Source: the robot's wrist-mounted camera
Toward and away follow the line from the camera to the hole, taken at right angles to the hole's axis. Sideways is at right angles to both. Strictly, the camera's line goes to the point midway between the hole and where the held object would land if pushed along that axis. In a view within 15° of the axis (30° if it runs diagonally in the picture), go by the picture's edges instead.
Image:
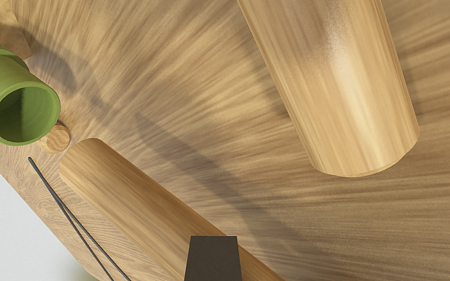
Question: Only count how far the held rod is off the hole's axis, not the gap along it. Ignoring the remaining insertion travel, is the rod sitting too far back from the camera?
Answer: Yes.
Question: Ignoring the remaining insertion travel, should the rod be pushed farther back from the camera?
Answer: No.
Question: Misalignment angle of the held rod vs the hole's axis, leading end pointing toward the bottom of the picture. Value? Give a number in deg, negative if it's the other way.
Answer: 0
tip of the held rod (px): (80, 158)
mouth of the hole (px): (27, 115)
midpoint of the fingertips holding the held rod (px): (213, 255)
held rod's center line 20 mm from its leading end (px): (122, 193)
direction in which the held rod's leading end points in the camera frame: [-0.78, -0.48, 0.40]
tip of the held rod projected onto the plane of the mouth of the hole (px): (42, 127)
